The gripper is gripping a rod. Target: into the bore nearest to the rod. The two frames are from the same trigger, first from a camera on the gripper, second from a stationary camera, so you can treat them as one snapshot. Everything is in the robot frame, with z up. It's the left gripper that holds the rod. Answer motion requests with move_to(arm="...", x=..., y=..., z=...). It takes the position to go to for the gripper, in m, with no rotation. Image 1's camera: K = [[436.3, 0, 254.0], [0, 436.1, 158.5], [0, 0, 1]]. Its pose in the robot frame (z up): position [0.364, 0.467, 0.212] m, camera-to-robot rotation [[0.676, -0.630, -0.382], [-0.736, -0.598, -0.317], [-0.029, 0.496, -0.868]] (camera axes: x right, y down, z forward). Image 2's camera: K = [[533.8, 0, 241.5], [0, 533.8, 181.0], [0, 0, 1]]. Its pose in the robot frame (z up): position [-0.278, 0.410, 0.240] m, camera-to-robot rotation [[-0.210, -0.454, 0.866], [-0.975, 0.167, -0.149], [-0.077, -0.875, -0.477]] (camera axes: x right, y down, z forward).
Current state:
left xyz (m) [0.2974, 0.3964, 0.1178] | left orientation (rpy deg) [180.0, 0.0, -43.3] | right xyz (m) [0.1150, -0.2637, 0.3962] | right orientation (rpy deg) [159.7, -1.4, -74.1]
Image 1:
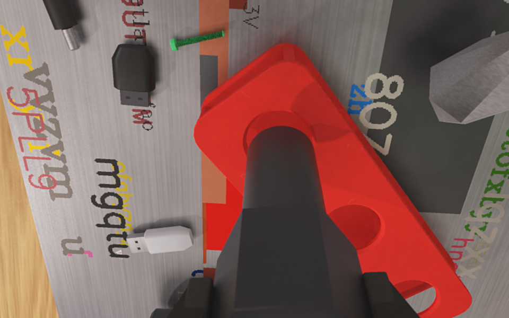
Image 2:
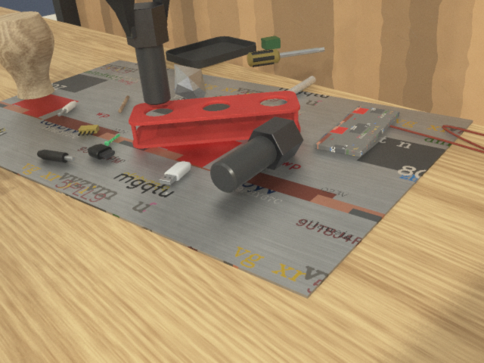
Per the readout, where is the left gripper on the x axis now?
0.2974 m

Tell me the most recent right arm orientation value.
[159.7, -1.4, -74.1]

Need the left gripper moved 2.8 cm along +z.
move_to(arm="left", x=0.2974, y=0.3964, z=0.1458)
